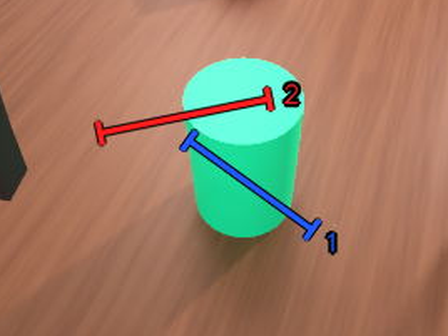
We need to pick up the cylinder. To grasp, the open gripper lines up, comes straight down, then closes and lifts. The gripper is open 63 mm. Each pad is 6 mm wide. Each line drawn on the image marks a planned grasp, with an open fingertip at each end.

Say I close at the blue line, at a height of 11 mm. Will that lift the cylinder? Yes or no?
Yes
